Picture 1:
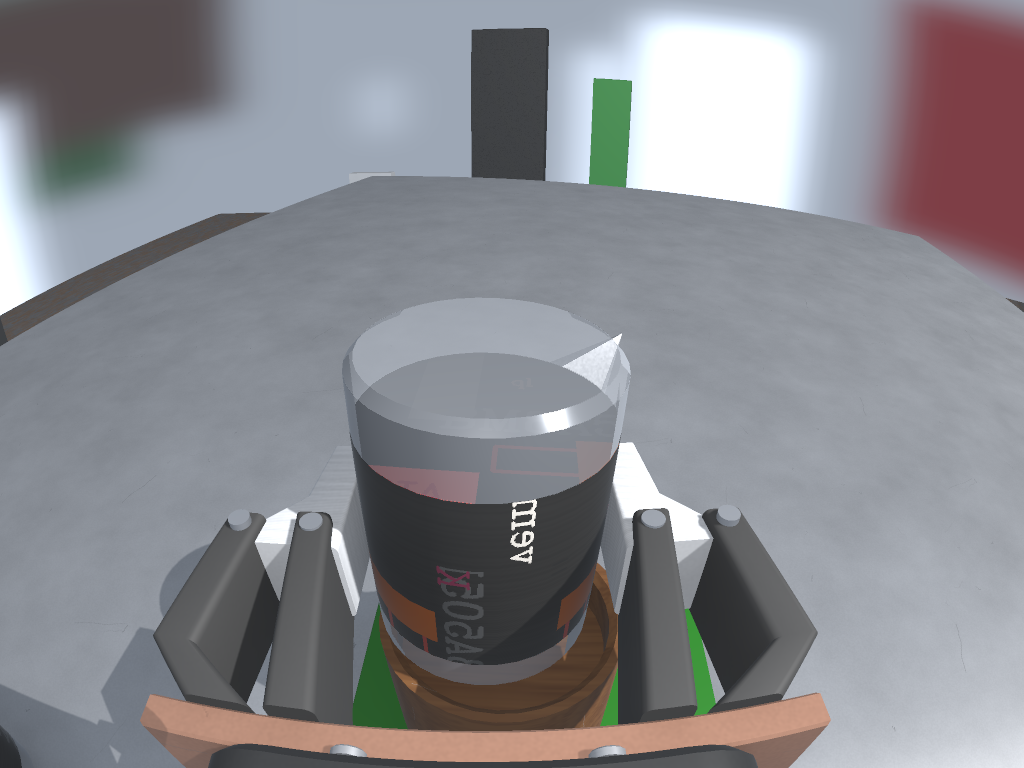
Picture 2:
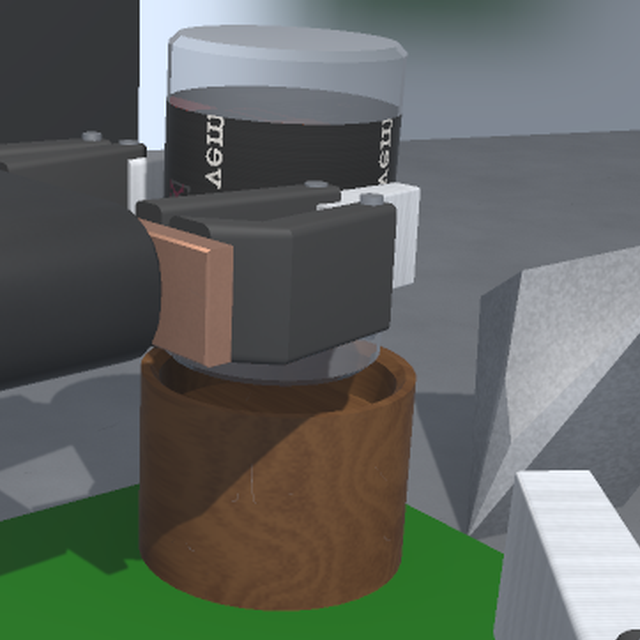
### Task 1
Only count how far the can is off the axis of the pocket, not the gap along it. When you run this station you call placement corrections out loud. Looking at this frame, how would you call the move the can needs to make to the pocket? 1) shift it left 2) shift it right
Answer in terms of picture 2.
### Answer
2

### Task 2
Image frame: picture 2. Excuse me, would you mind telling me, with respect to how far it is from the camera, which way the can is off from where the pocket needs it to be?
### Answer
Too far from the camera

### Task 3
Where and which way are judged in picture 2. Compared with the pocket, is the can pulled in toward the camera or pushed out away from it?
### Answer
Pushed out
